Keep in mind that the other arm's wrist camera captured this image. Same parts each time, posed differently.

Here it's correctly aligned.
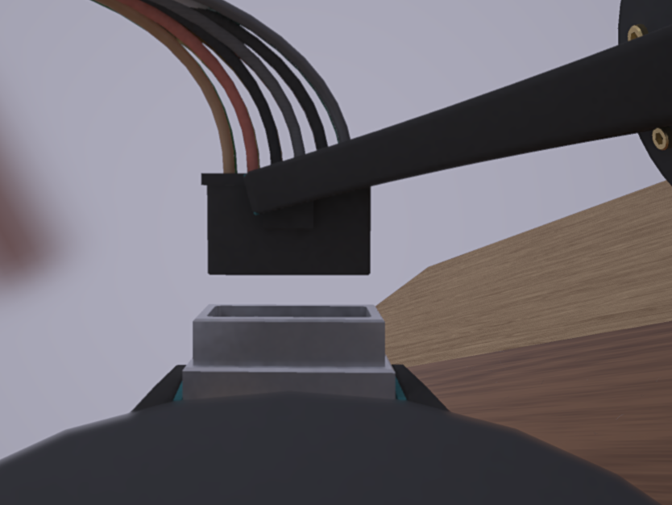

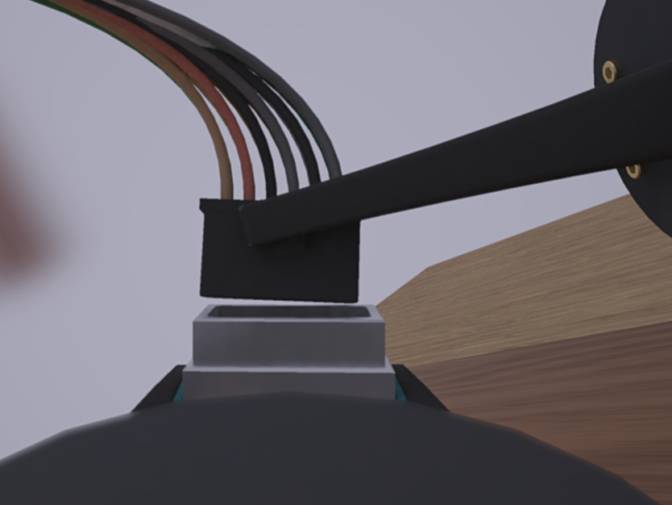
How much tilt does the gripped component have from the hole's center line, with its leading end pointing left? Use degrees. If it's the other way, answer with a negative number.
2

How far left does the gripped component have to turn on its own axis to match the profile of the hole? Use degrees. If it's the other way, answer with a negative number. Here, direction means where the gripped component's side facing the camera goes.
1
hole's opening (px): (289, 311)
